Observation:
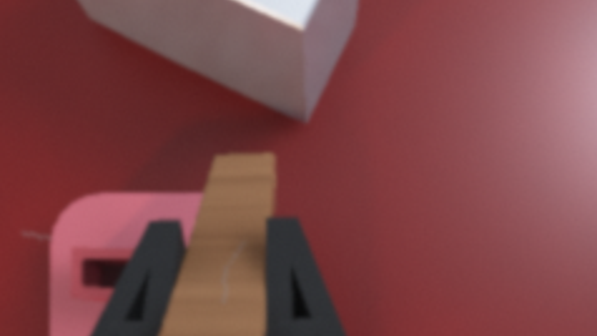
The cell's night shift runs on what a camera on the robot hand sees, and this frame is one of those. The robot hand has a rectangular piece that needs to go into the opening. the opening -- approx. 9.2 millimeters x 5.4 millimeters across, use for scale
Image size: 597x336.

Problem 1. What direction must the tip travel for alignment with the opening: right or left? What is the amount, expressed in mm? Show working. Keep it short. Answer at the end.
Tip at [245, 169], opening at [107, 273]
Gap along the axis ≈ 31.0 mm
Pushed straight in, it lands at [257, 197]
Its miss has a component of 148.5 px right
Scale that way ≈ 5.68 px/mm
Offset = 148.5 / 5.68 = 26.1 mm
=> Left, 26.1 mm

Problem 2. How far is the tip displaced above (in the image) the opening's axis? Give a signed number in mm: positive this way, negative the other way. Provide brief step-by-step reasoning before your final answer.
Tip at [245, 169], opening at [107, 273]
Gap along the axis ≈ 31.0 mm
Pushed straight in, it lands at [257, 197]
Its miss has a component of 79.5 px up in the image
Scale that way ≈ 5.5 px/mm
Offset = 79.5 / 5.5 = 14.5 mm
=> 14.5

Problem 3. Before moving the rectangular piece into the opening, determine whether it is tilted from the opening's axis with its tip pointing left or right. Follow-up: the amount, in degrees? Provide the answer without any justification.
Left, 1 deg

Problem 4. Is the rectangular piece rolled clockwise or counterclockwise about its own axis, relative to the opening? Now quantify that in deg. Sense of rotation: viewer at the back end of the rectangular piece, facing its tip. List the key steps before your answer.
Across its tip, its midline runs from [215, 170] to [275, 168]
Matched to the opening, that would run from [215, 170] to [275, 168]
So it's rolled about 0°
=> 0 deg

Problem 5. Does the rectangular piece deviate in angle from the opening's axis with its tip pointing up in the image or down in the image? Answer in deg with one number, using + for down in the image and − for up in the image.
-25
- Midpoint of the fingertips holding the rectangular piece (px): [230, 266]
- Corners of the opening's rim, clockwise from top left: [81, 258], [133, 258], [133, 288], [81, 287]
